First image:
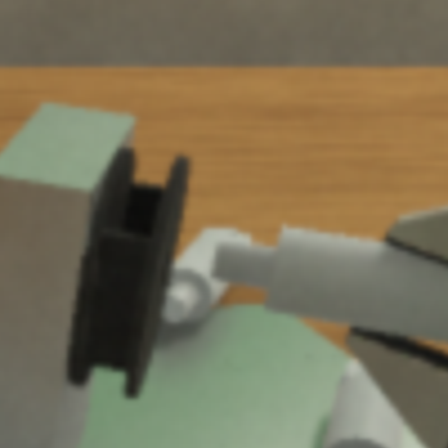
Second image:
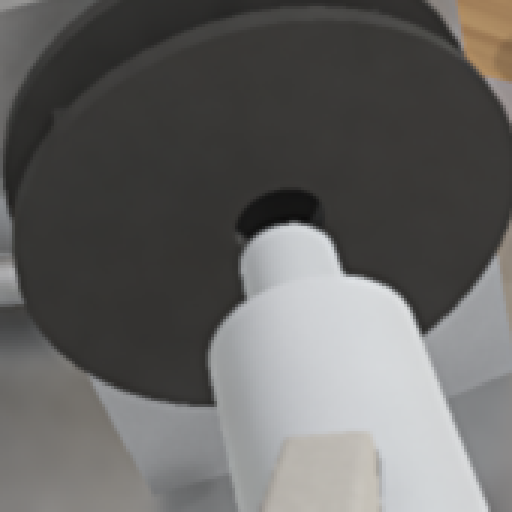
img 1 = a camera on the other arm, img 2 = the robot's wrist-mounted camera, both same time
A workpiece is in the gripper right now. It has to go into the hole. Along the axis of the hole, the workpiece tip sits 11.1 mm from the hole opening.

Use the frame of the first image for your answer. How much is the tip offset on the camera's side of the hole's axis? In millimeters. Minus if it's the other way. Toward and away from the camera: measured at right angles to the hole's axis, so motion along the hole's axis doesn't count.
3.2

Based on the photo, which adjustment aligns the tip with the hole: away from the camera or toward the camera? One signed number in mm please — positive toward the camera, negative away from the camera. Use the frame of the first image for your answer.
-3.2

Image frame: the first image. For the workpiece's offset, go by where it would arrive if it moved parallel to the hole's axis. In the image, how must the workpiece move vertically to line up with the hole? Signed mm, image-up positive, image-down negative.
-4.9 mm

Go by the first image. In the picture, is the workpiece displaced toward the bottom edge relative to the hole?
No

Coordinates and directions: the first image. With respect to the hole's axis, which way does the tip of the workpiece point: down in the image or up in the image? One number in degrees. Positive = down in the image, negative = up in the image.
0

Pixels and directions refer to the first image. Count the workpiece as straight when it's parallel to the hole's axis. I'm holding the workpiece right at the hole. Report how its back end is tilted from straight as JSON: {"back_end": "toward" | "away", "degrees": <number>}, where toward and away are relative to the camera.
{"back_end": "toward", "degrees": 5}

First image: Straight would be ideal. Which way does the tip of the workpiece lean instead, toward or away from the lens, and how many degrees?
Away from the lens, 5°
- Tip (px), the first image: (216, 259)
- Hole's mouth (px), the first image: (165, 271)
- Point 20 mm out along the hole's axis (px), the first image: (250, 286)
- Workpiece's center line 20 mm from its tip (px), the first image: (304, 274)
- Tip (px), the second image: (286, 258)
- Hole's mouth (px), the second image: (280, 223)
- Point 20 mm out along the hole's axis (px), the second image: (333, 349)
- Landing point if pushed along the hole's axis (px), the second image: (260, 191)
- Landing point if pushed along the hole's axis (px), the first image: (168, 250)
